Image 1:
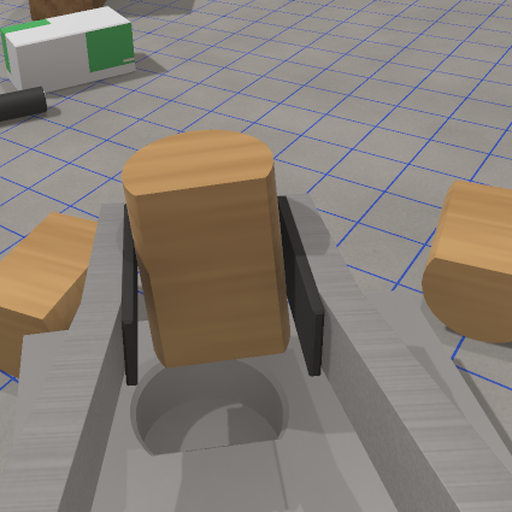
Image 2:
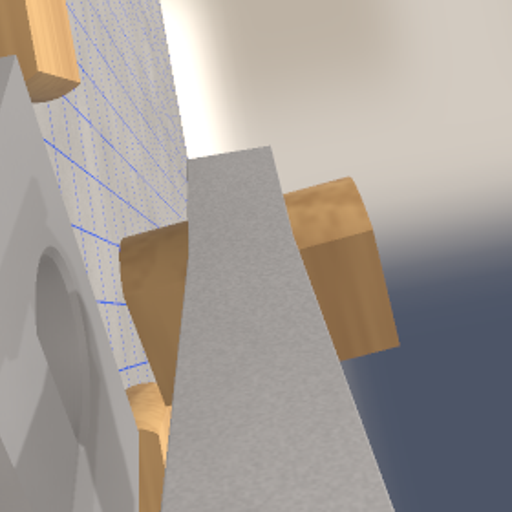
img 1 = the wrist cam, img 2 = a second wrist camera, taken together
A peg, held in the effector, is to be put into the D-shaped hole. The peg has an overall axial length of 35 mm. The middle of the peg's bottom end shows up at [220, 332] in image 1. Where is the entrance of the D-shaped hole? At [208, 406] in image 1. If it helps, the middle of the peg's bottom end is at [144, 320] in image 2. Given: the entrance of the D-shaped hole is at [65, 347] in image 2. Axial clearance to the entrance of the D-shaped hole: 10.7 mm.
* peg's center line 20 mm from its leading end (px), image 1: [207, 241]
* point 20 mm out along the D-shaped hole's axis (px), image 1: [203, 318]
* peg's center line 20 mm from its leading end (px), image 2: [274, 286]
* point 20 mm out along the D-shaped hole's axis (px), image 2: [204, 321]
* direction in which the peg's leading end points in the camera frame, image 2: [-0.96, 0.27, 0.06]
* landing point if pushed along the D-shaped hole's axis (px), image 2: [75, 333]
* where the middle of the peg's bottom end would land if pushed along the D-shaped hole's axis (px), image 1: [222, 376]
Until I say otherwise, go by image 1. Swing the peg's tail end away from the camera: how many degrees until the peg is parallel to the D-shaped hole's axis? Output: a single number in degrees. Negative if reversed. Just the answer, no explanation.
-1.2
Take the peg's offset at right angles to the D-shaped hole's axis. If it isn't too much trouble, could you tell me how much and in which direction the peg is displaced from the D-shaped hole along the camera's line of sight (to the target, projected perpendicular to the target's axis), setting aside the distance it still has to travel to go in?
6.9 mm away from the camera
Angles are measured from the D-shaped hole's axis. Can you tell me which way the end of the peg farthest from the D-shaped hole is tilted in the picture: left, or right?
Left
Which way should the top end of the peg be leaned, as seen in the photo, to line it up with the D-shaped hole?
Right
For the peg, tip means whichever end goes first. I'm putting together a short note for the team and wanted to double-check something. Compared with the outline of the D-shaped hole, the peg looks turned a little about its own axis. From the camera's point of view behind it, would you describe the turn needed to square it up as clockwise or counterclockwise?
Counterclockwise
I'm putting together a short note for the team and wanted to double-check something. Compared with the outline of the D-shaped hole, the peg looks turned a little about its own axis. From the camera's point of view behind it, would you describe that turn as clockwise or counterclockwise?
Clockwise
